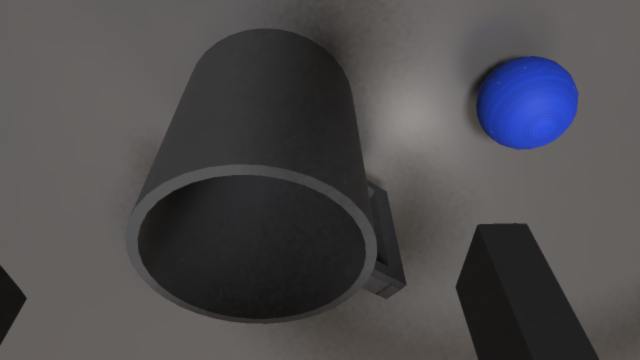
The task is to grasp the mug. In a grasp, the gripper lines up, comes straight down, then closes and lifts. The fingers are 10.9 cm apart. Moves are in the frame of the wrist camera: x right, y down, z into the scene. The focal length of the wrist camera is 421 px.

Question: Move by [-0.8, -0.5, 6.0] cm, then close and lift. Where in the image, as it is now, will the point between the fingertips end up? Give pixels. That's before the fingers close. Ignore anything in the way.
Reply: [247, 215]

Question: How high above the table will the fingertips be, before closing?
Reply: 6.0 cm

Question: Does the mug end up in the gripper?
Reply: Yes

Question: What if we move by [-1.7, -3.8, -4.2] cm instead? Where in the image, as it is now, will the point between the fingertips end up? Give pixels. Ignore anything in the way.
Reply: [53, 43]

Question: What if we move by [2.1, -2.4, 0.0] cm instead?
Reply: [325, 158]

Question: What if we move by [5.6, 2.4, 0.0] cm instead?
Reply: [473, 359]

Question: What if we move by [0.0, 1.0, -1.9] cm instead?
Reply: [217, 330]

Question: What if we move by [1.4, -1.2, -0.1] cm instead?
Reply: [296, 209]

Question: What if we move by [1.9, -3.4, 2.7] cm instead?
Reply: [318, 129]
